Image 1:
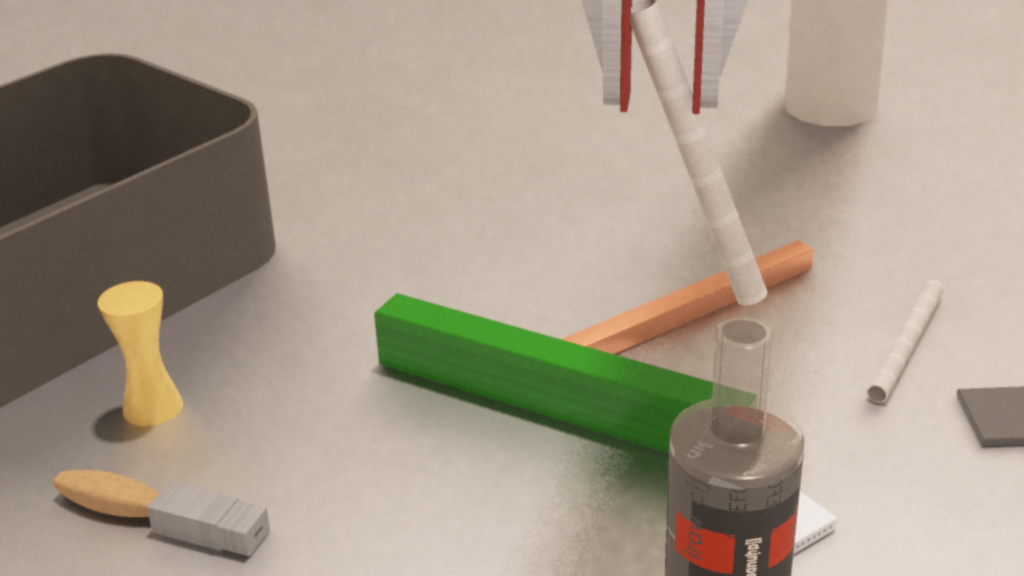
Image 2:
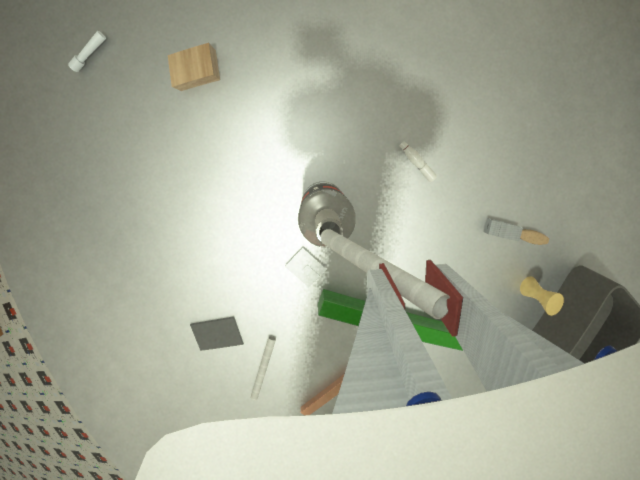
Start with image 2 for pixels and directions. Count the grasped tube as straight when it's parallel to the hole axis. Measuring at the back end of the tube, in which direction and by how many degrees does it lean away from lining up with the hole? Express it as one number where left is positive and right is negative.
-22°
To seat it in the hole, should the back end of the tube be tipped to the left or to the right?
left
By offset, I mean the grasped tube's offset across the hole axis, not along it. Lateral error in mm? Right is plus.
-1.5 mm
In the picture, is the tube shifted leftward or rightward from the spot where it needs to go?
It's shifted leftward.
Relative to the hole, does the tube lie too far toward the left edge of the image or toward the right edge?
It lies too far toward the left edge.
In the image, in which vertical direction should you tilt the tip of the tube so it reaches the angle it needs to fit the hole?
Down
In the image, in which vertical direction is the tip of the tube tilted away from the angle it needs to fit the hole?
Up
